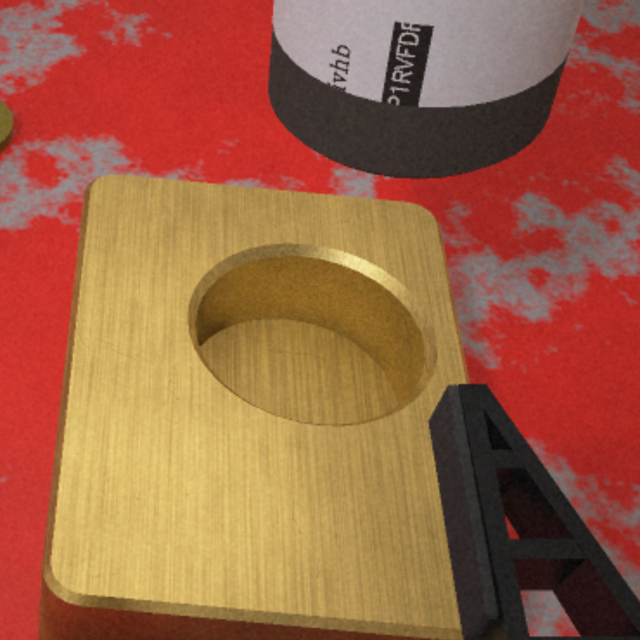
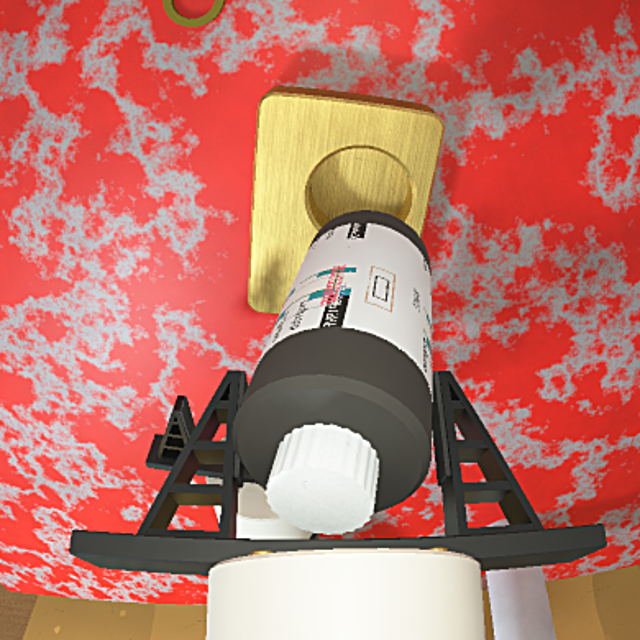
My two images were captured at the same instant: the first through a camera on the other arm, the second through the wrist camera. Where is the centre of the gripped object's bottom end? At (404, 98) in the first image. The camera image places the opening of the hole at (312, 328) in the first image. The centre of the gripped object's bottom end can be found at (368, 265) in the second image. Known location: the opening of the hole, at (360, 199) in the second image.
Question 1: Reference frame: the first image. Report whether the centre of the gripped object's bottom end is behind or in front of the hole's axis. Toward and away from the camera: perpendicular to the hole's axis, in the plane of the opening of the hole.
In front
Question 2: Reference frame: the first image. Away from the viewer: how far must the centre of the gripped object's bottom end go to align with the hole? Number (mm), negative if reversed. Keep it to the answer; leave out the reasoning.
4
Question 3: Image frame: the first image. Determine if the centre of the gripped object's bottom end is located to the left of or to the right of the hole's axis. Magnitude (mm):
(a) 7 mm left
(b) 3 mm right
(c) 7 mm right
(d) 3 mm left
b
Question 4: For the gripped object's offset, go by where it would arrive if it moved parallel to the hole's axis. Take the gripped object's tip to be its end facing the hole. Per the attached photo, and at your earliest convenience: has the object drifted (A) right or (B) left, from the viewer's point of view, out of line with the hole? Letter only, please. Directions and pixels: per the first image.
A
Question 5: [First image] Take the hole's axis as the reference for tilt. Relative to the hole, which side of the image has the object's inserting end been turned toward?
Right
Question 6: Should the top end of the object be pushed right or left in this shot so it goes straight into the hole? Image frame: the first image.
Right.
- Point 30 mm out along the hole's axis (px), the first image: (346, 218)
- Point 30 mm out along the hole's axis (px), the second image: (362, 222)
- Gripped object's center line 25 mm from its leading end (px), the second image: (362, 298)
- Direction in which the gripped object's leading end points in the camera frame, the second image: [0.19, -0.64, 0.75]
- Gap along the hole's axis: 60 mm
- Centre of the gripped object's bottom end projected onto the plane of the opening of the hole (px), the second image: (363, 208)
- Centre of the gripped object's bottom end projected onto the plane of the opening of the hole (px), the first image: (323, 345)
